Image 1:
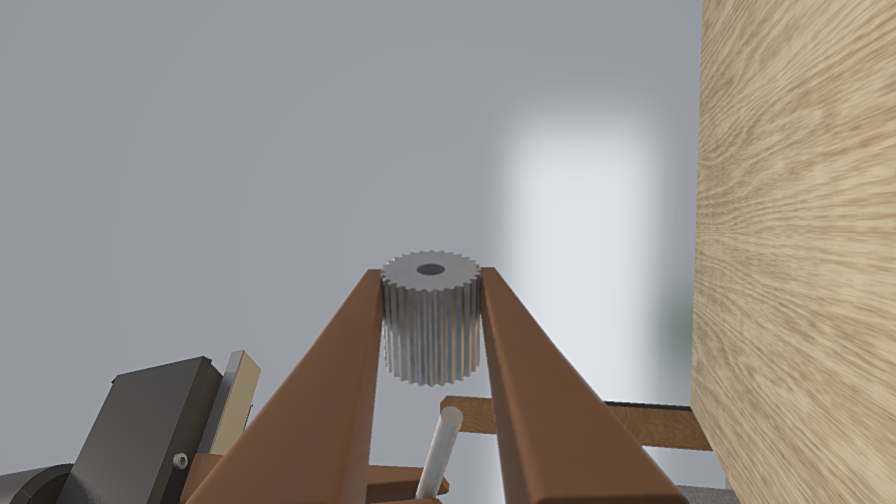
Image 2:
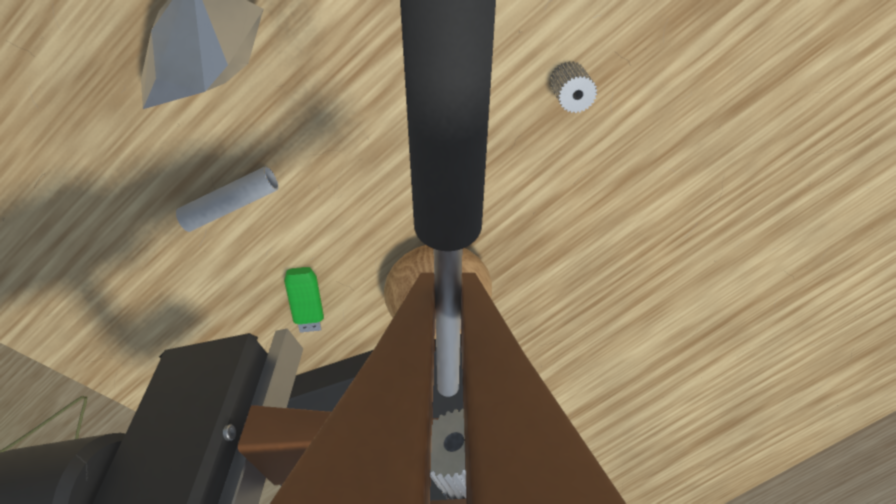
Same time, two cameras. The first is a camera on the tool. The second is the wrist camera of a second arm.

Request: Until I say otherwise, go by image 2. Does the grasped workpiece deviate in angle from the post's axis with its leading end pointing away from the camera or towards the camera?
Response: Away
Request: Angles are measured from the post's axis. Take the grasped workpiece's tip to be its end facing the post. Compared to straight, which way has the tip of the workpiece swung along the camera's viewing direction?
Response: Away from the camera
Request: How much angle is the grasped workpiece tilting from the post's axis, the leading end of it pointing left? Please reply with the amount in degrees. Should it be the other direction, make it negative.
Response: +20.7
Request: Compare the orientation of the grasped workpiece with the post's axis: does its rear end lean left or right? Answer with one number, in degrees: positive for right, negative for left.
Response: +20.7
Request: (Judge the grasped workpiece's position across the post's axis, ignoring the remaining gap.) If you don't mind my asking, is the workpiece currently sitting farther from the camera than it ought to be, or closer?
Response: closer
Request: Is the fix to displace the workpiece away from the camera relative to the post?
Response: Yes
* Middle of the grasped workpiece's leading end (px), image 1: (432, 360)
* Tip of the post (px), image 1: (451, 416)
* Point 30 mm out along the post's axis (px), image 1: (478, 334)
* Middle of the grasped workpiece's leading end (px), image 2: (453, 441)
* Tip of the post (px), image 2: (448, 386)
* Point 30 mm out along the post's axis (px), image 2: (448, 433)
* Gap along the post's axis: 17.4 mm
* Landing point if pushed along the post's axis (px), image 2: (454, 414)
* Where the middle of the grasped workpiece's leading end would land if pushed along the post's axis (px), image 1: (420, 405)
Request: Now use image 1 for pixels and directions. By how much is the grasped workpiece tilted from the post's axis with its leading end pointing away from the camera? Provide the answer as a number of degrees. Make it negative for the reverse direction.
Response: -18.8
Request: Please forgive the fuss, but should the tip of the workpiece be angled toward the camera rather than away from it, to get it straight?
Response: No
